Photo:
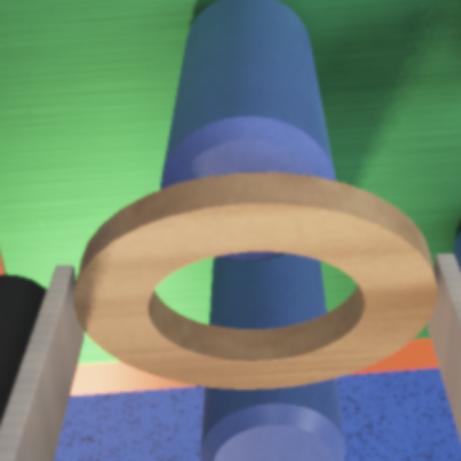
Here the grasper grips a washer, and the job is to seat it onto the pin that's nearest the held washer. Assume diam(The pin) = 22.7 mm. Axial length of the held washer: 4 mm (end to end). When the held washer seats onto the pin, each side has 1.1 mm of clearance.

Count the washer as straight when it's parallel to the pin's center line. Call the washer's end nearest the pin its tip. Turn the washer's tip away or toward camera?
away
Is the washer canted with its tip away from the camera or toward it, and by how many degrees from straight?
Tip toward the camera, 16°
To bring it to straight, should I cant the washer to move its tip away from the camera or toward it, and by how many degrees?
Tip away from the camera, 16°
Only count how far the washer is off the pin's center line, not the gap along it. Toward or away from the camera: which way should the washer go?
Toward the camera
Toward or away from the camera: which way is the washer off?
Away from the camera
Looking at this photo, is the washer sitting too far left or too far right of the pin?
It's sitting too far right.
